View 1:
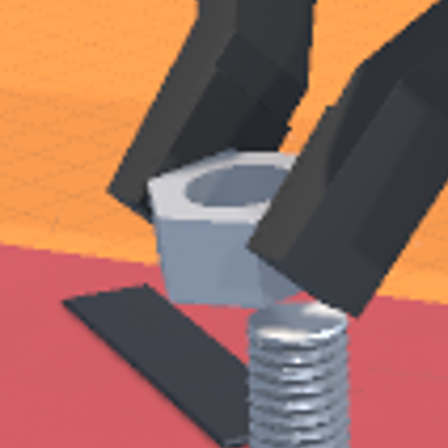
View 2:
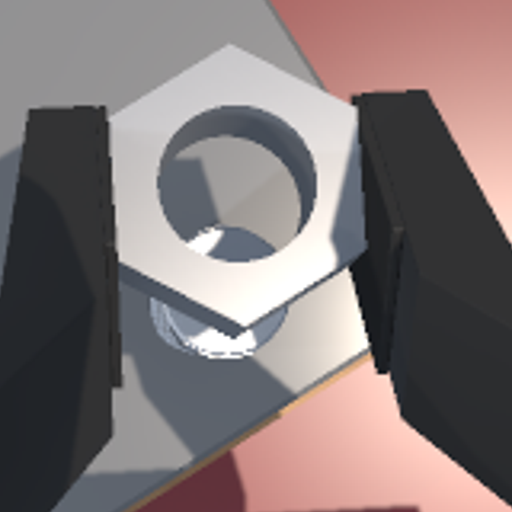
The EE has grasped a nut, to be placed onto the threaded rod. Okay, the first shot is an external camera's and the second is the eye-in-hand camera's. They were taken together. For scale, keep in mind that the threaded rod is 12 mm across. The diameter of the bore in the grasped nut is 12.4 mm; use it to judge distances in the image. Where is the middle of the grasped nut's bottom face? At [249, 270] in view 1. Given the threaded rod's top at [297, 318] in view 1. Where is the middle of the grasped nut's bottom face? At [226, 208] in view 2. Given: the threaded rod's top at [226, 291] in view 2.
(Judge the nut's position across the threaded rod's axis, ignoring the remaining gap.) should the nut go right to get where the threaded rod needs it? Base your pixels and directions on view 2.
yes
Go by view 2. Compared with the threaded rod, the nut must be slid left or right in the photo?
Right
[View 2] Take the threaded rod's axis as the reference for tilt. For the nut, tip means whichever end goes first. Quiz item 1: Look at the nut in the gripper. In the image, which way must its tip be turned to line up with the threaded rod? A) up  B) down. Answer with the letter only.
A
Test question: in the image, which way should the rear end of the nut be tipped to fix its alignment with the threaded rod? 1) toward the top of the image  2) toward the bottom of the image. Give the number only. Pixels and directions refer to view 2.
2
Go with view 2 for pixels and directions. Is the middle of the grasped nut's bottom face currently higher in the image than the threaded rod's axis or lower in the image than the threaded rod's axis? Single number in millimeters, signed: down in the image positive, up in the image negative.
-6.7
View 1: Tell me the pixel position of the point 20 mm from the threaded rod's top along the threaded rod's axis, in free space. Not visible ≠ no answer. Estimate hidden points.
[293, 150]
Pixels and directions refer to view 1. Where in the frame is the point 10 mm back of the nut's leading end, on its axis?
[239, 187]
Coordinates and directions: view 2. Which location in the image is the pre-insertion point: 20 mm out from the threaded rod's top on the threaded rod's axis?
[248, 283]
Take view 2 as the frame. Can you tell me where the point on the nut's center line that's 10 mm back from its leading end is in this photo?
[237, 183]
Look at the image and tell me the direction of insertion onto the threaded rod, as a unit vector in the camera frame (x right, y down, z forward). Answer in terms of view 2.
[-0.04, 0.03, 1.00]
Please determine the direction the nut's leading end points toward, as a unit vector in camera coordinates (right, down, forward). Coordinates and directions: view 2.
[-0.04, 0.14, 0.99]
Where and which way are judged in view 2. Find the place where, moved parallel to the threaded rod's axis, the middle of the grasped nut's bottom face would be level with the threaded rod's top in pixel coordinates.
[219, 215]
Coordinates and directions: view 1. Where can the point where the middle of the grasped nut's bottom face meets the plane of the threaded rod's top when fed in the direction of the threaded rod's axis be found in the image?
[251, 333]
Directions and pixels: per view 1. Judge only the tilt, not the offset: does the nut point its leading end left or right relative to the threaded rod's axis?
Right
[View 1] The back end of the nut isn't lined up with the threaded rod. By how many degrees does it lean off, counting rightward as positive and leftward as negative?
-5.0°
